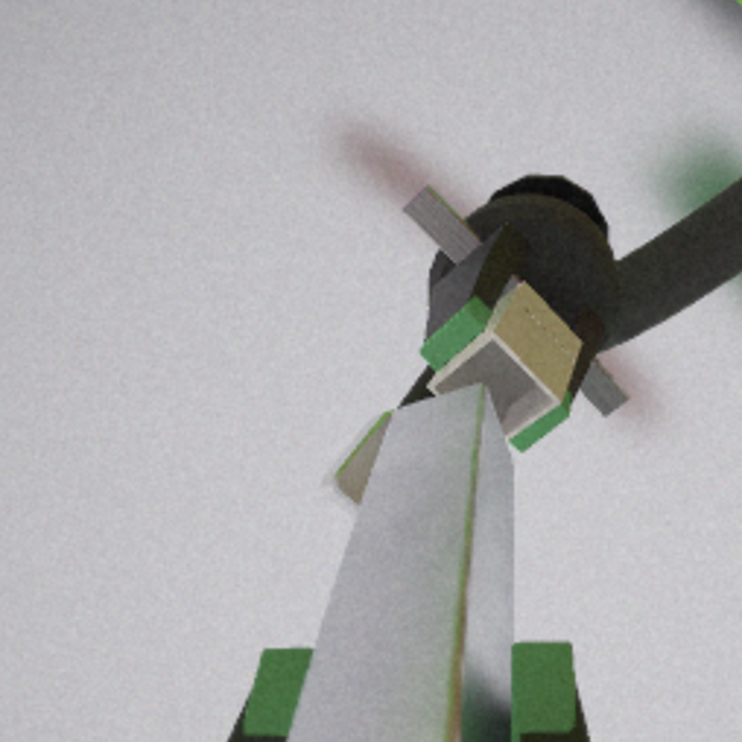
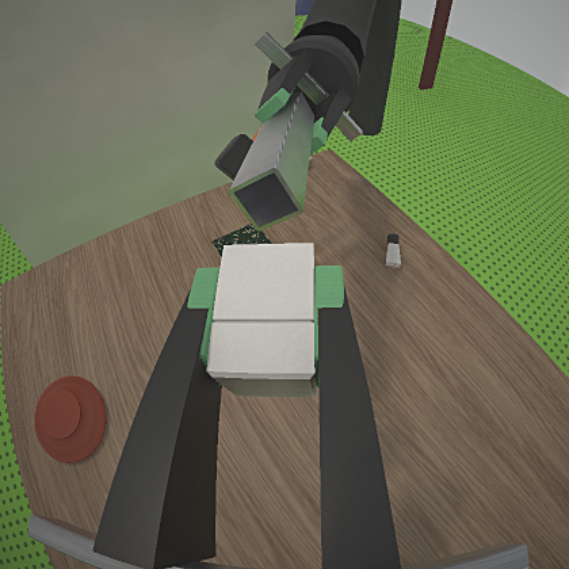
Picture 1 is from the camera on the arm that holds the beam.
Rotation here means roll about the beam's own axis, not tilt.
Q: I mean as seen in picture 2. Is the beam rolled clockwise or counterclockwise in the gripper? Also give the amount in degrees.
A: 15° clockwise
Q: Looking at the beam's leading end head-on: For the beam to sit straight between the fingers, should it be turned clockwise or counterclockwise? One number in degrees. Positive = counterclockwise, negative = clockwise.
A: 15
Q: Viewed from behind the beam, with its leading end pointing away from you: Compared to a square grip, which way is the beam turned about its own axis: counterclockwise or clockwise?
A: counterclockwise
